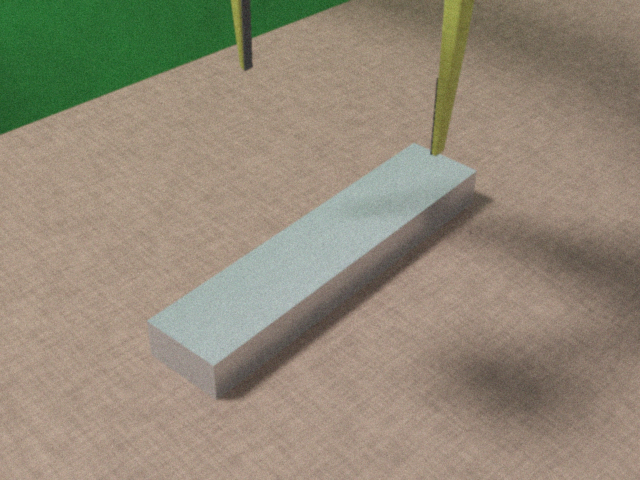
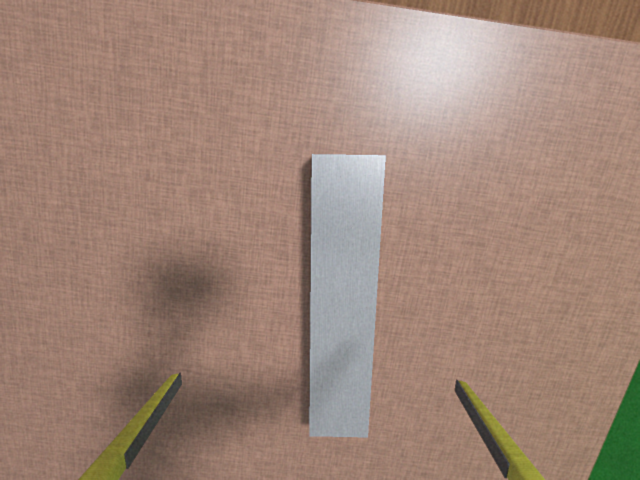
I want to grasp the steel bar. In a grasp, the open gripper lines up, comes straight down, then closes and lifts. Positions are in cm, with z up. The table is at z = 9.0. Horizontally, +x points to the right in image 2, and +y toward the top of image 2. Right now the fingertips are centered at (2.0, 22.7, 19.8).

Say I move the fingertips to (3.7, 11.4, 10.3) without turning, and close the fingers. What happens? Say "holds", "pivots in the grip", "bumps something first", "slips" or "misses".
pivots in the grip

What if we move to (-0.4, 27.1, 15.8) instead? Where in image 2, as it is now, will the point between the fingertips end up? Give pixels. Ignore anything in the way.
(268, 243)

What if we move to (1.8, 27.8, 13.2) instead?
(316, 220)

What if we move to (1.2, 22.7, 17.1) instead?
(301, 342)

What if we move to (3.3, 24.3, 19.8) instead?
(353, 345)

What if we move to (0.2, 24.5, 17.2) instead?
(278, 307)

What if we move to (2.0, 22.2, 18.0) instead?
(318, 364)

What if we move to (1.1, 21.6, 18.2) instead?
(298, 380)

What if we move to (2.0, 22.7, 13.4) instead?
(319, 306)
